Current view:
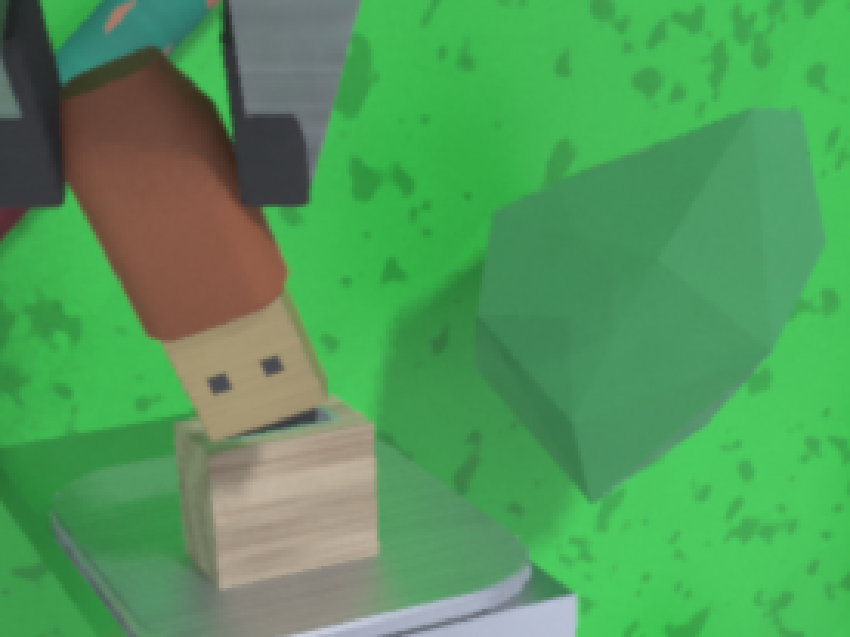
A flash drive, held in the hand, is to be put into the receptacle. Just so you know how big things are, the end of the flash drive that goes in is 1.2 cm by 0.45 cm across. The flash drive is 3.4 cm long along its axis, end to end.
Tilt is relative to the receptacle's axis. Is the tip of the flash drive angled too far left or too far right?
Too far right
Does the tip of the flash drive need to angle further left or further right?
Further left
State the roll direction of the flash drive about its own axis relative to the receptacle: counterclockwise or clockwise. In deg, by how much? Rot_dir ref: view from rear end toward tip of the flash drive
Clockwise, 26°
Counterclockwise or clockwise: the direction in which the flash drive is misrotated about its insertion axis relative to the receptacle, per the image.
clockwise
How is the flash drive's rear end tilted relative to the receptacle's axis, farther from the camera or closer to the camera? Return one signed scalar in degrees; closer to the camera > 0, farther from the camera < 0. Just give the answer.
11
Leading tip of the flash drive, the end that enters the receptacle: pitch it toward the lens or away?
Toward the lens
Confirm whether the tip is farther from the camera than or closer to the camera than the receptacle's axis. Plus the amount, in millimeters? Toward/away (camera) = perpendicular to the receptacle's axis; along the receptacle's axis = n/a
Closer, 19.1 mm
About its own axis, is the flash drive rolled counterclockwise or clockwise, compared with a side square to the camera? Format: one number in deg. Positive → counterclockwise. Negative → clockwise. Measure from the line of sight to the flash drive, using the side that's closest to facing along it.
-14
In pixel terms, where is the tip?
(270, 412)
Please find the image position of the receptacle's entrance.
(272, 422)
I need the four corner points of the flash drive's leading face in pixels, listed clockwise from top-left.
(213, 419), (328, 380), (328, 404), (211, 444)
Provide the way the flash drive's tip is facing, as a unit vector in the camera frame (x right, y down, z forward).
[0.35, 0.70, 0.62]
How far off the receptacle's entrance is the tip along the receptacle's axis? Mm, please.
7.8 mm
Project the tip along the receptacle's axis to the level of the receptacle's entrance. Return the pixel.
(275, 488)
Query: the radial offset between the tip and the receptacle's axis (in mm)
19.1 mm
